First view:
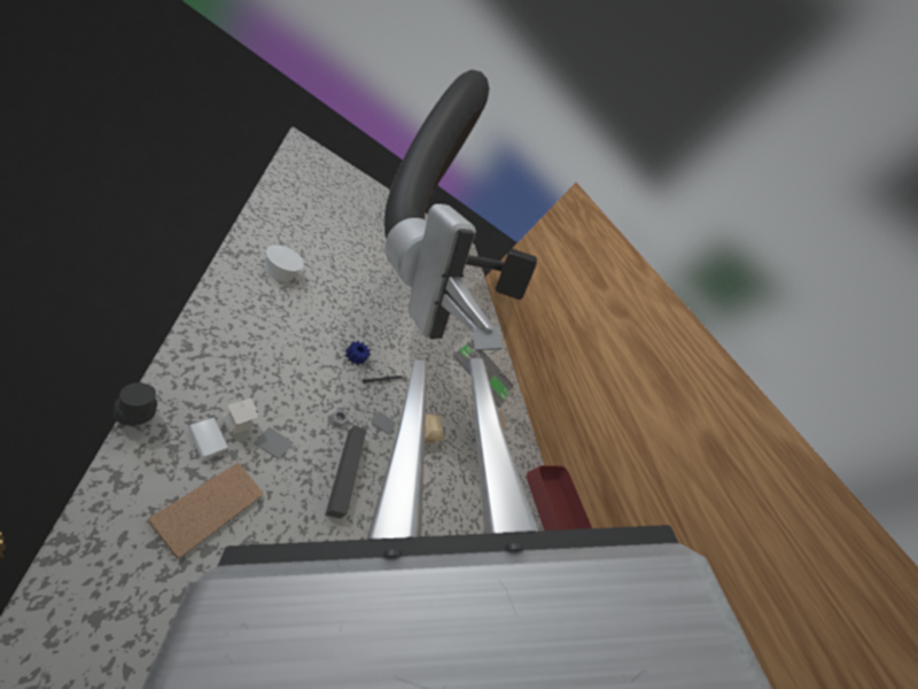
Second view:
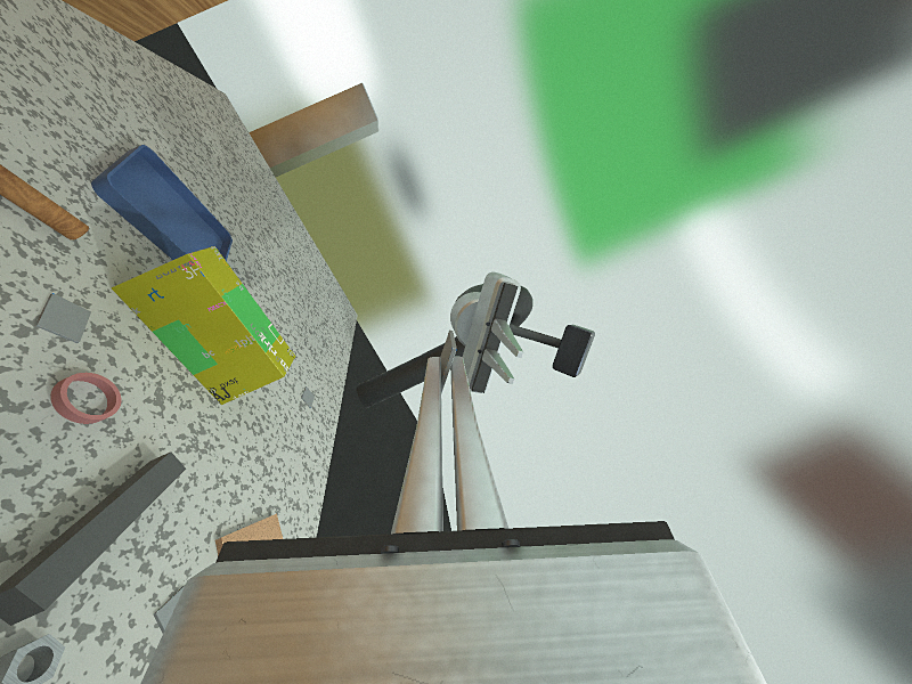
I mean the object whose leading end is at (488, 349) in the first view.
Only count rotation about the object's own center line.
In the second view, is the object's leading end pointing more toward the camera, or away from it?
Away

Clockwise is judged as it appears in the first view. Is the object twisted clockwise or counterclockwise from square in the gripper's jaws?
Counterclockwise

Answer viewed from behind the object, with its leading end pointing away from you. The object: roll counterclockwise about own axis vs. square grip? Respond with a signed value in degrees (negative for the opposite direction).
-19

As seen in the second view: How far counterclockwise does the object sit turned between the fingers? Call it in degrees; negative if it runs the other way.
-19

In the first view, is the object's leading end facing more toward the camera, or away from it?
Toward
